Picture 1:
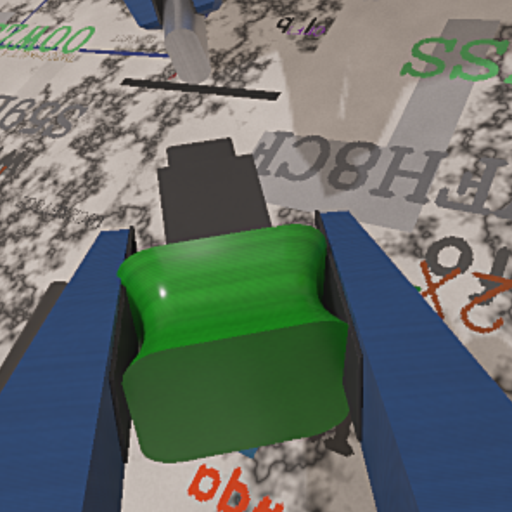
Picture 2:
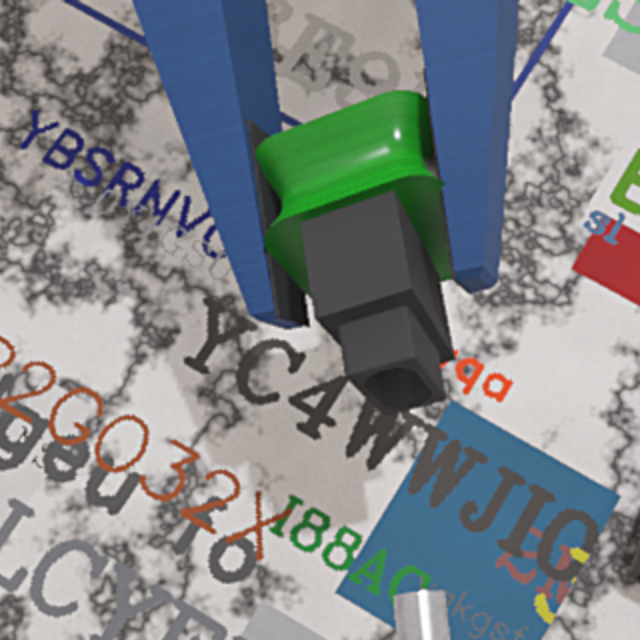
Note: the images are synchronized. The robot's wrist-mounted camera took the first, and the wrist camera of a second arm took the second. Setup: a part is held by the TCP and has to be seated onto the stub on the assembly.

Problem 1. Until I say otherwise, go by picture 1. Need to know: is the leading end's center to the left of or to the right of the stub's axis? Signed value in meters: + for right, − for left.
0.0010

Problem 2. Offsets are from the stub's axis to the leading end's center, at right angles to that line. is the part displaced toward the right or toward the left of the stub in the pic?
toward the right

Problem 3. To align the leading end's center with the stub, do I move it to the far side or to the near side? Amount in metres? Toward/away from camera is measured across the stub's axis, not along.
0.0035 m to the near side

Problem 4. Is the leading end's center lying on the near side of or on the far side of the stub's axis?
far side

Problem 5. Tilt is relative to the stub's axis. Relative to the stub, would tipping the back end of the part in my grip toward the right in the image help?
No

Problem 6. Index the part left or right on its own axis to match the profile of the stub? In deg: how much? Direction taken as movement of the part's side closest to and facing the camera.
15° left

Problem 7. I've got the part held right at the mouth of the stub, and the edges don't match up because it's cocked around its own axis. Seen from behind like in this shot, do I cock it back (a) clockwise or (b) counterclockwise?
b

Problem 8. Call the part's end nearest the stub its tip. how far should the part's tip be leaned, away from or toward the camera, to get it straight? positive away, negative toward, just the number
+3°

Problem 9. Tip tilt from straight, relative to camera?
3° toward the camera.
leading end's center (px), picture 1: [202, 178]
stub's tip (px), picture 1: [187, 57]
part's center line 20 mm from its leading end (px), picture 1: [219, 265]
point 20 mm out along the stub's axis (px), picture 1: [192, 113]
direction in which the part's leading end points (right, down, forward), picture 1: [-0.17, -0.62, 0.76]
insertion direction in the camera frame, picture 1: [-0.09, -0.59, 0.80]
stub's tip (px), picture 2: [419, 597]
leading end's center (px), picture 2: [398, 389]
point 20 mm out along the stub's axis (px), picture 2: [407, 472]
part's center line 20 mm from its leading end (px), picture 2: [381, 285]
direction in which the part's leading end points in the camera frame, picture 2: [0.15, 0.95, -0.27]
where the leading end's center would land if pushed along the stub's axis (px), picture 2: [419, 599]
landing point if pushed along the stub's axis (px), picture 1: [193, 69]
